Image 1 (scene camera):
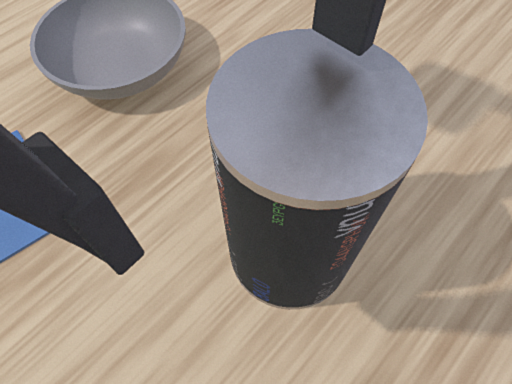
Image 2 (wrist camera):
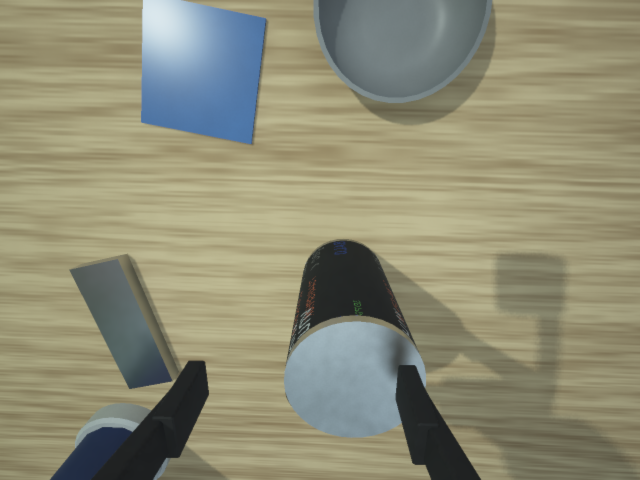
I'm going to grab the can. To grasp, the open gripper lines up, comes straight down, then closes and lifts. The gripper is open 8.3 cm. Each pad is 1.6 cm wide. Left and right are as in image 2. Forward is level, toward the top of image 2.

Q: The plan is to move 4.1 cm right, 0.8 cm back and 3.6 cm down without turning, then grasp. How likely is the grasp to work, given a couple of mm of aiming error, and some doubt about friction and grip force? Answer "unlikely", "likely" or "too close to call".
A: unlikely
